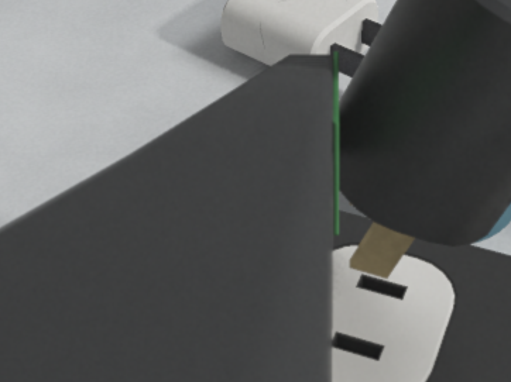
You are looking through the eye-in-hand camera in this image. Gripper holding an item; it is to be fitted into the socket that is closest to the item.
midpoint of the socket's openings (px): [369, 315]
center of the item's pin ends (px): [366, 239]
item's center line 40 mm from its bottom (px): [483, 58]
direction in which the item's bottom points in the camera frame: [-0.39, 0.76, 0.52]
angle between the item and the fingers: 65 degrees
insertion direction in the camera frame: [-0.03, 0.86, 0.50]
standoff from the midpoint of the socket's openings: 9.8 mm
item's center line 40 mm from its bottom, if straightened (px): [378, 27]
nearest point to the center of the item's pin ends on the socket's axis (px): [372, 270]
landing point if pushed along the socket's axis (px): [364, 283]

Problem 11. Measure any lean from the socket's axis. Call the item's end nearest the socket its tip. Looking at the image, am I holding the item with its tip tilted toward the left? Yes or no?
Yes

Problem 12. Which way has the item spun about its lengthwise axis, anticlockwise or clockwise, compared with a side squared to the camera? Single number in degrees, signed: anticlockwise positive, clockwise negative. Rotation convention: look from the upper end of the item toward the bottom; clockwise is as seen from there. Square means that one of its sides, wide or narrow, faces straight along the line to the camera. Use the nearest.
+25

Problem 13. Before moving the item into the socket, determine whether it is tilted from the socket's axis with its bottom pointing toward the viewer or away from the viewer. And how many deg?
away, 3 degrees

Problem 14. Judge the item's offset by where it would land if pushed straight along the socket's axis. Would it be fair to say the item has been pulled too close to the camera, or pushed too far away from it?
pushed

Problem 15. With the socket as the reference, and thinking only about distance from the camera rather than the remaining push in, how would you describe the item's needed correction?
Closer to the camera

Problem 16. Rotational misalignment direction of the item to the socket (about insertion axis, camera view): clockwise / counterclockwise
counterclockwise

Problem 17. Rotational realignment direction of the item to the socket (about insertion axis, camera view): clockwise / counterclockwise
clockwise
